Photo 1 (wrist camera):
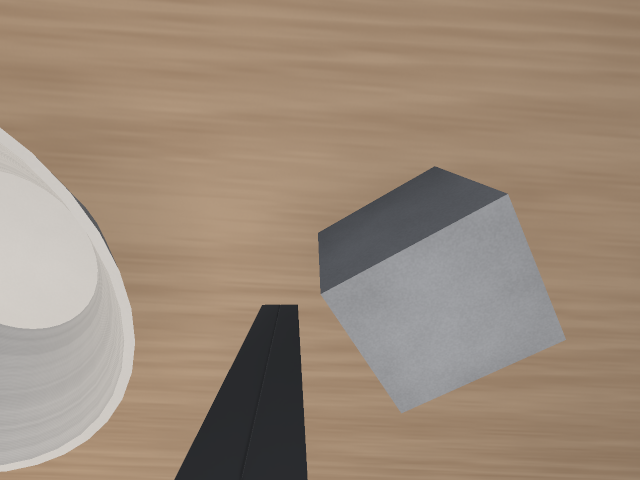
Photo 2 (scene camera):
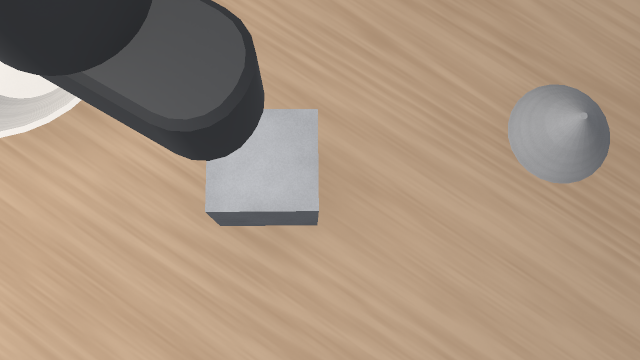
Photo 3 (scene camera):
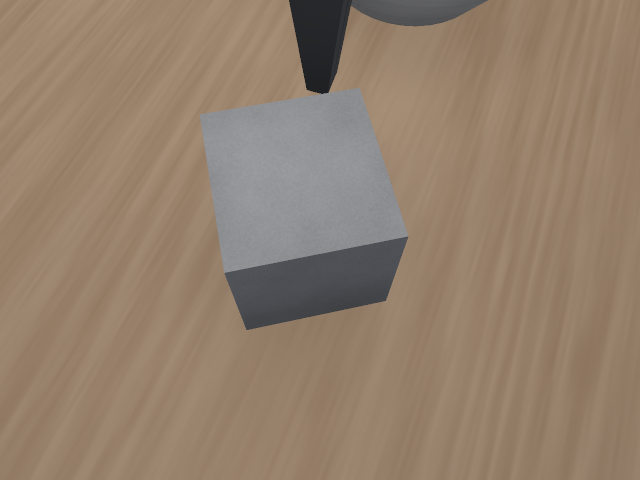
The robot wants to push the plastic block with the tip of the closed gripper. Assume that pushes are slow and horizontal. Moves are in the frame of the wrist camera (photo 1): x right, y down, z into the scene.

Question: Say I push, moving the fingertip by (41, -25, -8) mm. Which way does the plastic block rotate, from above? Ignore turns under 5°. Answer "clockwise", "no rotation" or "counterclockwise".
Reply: clockwise

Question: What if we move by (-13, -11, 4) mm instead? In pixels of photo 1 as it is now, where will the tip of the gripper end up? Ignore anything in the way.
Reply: (246, 281)

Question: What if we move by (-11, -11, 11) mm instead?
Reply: (255, 278)
